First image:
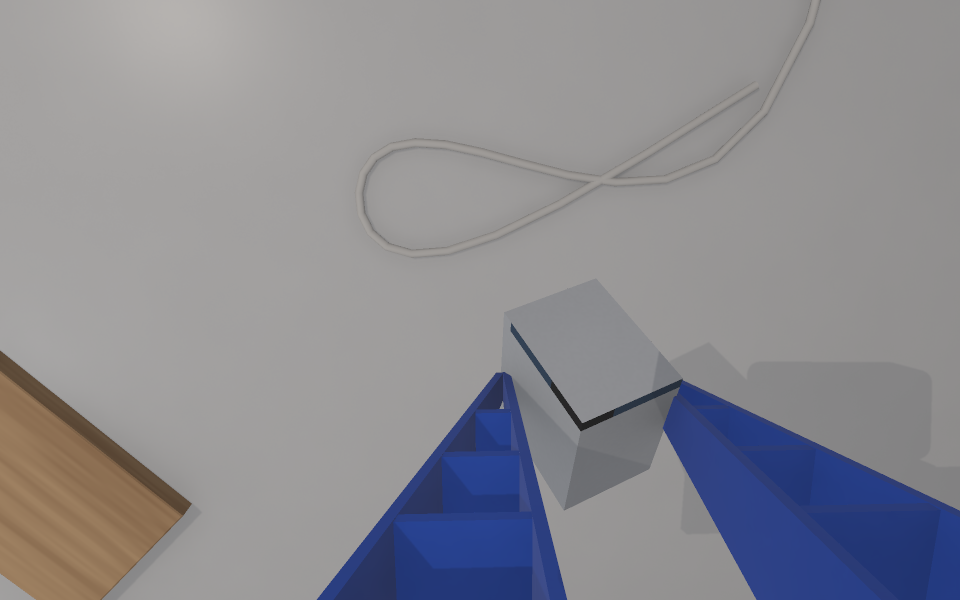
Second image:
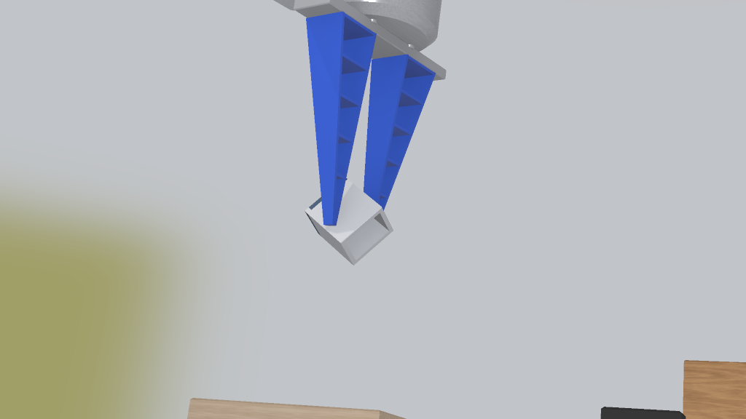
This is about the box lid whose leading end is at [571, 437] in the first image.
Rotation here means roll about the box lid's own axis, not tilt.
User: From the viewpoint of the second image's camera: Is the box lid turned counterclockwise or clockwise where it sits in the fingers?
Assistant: Clockwise
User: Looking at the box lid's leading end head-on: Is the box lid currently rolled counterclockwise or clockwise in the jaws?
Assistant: Clockwise
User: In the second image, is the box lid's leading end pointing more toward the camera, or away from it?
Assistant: Toward
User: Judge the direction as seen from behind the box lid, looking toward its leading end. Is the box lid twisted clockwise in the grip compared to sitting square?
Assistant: No
